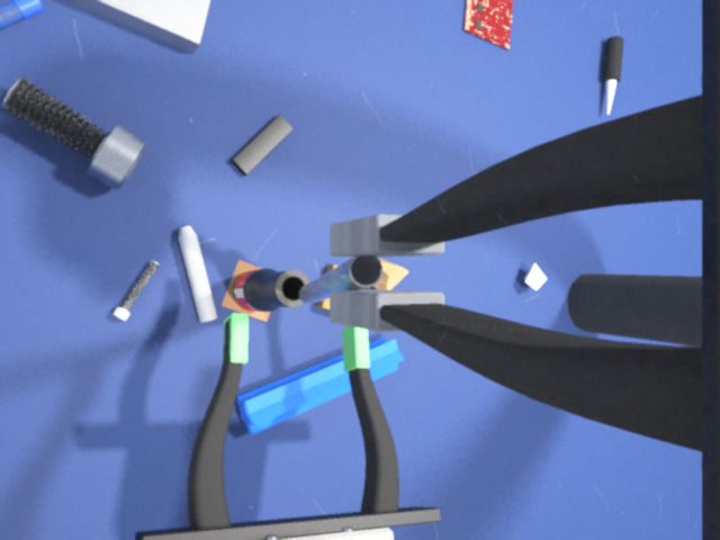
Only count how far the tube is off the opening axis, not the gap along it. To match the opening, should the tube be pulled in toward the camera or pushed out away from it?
Pulled in

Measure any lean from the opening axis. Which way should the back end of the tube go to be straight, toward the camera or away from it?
Away from the camera, by 14°.

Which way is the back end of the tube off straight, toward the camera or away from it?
Toward the camera, by 14°.

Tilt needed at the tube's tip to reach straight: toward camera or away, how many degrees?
Toward, 14°

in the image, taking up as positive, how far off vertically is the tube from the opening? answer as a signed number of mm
-3.3 mm

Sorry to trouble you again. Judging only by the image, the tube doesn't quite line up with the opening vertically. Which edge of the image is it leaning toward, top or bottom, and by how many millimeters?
Bottom, 3.3 mm

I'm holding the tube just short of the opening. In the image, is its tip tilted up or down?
Down

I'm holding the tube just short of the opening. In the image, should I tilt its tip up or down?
Up

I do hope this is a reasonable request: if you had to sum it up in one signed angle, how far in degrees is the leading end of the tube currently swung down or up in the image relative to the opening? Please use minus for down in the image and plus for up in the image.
-3°
